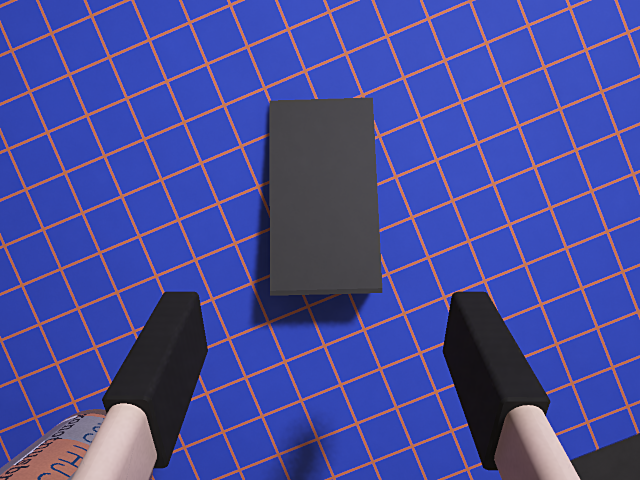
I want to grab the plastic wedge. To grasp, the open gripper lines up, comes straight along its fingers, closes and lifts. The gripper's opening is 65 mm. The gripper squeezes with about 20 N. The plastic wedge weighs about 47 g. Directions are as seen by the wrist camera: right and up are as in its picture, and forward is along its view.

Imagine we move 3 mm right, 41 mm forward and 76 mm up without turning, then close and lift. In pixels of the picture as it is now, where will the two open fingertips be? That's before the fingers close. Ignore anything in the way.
(242, 92) and (420, 91)

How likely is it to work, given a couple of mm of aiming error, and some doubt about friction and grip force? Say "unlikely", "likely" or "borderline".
unlikely

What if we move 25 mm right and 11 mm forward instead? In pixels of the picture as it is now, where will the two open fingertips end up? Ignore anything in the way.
(299, 315) and (520, 315)

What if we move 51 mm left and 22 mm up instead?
(13, 241) and (255, 241)

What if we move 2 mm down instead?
(204, 331) and (446, 331)
